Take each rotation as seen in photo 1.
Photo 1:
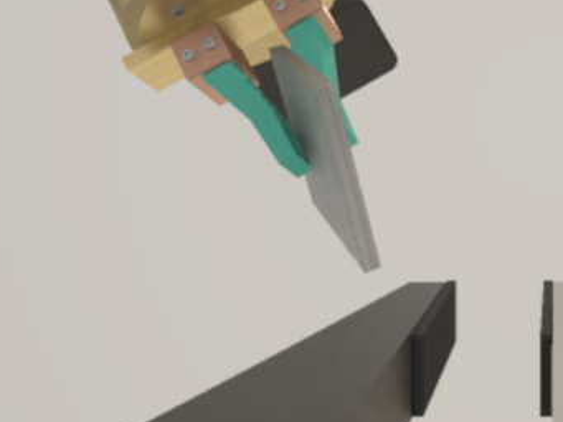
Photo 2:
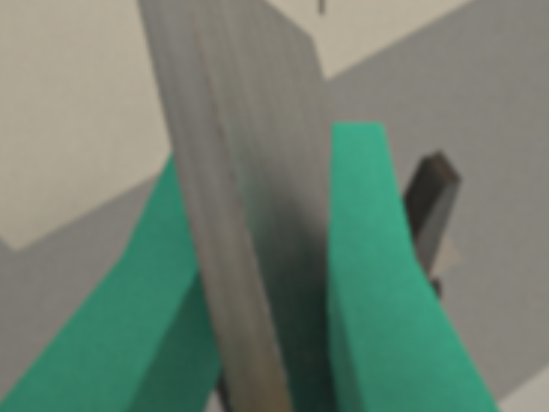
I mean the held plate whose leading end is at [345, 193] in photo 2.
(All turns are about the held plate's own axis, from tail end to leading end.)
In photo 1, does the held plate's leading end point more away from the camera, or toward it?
toward
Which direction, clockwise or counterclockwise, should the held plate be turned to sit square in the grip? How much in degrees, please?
counterclockwise, 17 deg
